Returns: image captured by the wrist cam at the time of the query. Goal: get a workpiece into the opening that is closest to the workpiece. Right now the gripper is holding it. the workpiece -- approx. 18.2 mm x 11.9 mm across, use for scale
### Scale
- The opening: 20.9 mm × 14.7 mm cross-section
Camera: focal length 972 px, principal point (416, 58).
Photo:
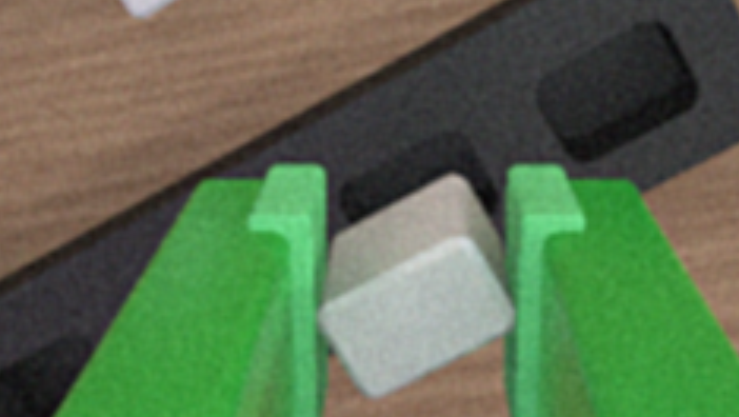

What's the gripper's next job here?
Shift the workpiece 2.6 mm farther from the camera. Then push it straight in.

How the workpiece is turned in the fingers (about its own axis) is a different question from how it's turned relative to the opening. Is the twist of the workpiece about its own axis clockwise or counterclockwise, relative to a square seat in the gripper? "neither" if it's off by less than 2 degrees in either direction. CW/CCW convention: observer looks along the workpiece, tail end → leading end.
counterclockwise
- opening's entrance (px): (418, 199)
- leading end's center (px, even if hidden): (416, 243)
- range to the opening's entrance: 14.0 cm
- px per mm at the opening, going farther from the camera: 6.6
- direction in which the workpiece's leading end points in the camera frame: [0.00, -0.21, 0.98]
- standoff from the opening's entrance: 21.8 mm
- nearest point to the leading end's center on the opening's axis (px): (418, 263)
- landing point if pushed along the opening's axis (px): (417, 182)
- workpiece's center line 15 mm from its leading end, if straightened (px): (416, 300)
